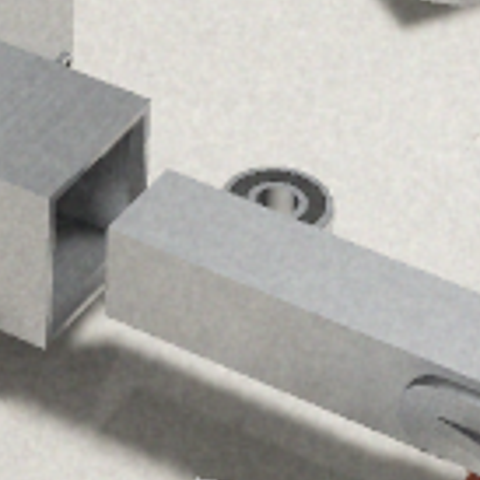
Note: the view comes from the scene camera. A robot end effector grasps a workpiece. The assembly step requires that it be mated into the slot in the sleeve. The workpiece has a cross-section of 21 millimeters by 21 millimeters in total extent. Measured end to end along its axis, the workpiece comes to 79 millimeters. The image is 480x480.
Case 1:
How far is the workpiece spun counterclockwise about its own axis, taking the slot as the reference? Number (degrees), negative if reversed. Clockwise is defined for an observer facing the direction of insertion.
0
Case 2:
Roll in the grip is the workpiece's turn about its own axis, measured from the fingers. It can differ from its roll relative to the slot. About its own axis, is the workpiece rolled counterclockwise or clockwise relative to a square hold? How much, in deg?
0°
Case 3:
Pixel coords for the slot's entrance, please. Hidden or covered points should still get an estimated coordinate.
[98, 223]
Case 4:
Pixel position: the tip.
[134, 241]
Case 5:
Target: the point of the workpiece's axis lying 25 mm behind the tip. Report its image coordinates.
[252, 289]
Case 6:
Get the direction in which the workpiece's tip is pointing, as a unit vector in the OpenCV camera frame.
[-0.86, -0.32, 0.40]
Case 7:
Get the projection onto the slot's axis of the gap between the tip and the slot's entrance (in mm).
8.3 mm
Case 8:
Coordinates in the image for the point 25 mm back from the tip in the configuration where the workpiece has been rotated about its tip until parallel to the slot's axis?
[252, 289]
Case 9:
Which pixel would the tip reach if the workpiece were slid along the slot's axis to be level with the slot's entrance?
[96, 225]
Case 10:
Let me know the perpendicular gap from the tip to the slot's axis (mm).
0.7 mm
